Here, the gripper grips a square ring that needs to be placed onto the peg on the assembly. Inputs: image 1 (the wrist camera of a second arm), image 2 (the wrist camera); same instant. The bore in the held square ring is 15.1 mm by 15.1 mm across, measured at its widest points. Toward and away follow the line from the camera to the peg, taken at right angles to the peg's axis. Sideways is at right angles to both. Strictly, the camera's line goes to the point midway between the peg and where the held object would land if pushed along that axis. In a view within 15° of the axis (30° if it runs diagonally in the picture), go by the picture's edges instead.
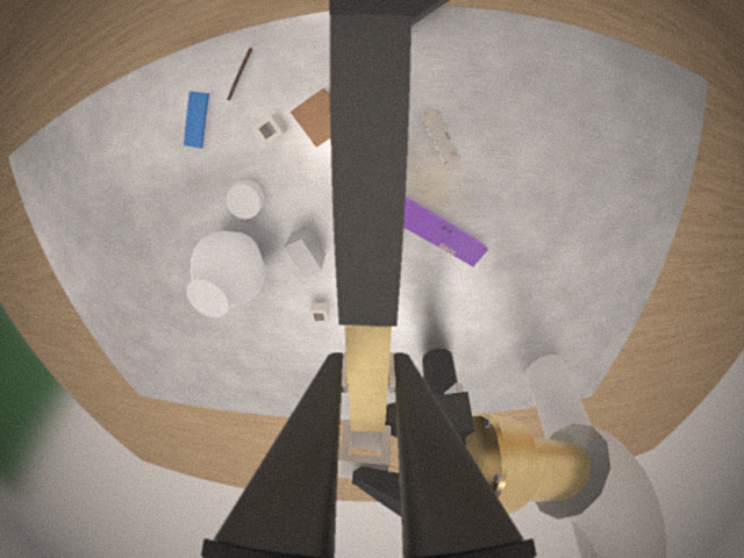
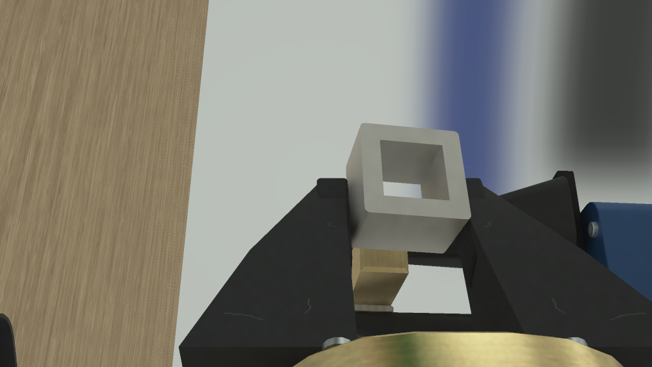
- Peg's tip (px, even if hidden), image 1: (368, 419)
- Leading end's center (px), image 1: (365, 442)
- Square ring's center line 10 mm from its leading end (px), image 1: (364, 452)
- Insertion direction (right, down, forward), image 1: [0.01, -0.86, -0.52]
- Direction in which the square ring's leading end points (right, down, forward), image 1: [0.07, -0.89, -0.44]
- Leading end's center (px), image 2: (394, 207)
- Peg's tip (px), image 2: (384, 248)
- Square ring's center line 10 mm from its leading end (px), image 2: (405, 186)
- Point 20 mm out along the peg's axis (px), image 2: (397, 217)
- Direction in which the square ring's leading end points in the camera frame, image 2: [-0.16, 0.52, 0.84]
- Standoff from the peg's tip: 23.1 mm
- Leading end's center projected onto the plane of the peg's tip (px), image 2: (379, 244)
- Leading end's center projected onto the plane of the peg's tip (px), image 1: (365, 417)
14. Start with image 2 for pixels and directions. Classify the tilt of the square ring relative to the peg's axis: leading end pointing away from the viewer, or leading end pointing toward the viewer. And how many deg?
5.0 degrees toward
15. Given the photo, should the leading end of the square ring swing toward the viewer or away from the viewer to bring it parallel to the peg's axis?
Away
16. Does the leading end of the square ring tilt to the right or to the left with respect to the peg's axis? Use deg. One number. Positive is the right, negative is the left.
-3.2
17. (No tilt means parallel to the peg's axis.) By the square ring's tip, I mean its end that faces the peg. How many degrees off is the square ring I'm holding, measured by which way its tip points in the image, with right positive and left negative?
-3.2°
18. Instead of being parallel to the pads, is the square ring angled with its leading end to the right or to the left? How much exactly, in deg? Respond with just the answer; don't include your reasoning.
9.2 degrees left
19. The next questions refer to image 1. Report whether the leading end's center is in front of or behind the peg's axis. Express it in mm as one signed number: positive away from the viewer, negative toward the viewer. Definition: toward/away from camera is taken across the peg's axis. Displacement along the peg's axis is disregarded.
1.3
